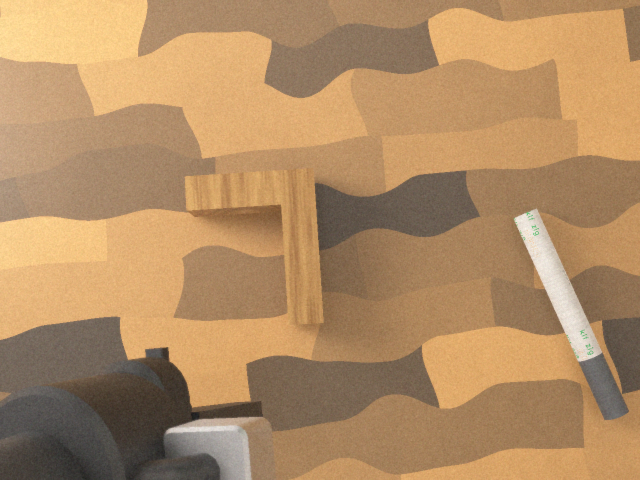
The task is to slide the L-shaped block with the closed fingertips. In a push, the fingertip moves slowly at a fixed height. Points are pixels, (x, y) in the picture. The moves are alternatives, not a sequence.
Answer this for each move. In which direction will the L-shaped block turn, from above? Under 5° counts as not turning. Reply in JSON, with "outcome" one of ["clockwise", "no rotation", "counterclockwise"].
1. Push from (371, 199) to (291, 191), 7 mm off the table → {"outcome": "counterclockwise"}
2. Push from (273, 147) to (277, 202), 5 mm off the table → {"outcome": "no rotation"}
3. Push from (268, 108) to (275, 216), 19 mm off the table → {"outcome": "no rotation"}
